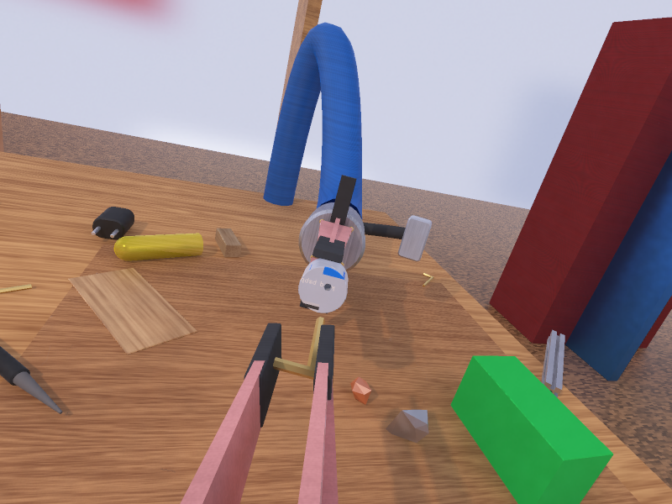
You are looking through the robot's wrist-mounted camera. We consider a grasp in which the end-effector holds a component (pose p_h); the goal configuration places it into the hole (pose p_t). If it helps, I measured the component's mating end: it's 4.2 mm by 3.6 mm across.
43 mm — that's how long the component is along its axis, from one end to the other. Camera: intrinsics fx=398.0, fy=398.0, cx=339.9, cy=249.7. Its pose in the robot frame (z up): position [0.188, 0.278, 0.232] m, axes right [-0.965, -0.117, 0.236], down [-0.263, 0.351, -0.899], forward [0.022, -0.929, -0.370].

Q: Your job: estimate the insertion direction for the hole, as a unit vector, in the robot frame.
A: [0.04, -0.99, -0.14]
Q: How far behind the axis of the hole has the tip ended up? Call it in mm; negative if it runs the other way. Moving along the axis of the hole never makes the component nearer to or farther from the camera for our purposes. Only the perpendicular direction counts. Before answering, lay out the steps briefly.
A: Tip at [320, 320], hole at [327, 287]
Gap along the axis ≈ 51.6 mm
Pushed straight in, it lands at [328, 285]
Its miss has a component of 2.2 px toward the viewer
Scale that way ≈ 1.6 px/mm
Offset = 2.2 / 1.6 = 1.4 mm
=> -1.4
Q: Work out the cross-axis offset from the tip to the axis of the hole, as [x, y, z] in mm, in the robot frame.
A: [0.0, 0.2, -1.4]
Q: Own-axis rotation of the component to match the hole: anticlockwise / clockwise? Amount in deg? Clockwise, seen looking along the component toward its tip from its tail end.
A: Can't tell exactly from this view: probably between 15° clockwise and 20° anticlockwise. I'd look again from closer, or from another side.
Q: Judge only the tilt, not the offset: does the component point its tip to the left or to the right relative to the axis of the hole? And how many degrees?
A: 1° left
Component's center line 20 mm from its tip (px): [316, 342]
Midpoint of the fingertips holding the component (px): [301, 344]
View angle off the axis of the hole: 19°
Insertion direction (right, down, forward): [0.04, -0.23, 0.97]
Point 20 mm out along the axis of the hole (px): [325, 299]
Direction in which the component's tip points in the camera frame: [0.04, -0.31, 0.95]
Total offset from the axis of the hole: 1.4 mm
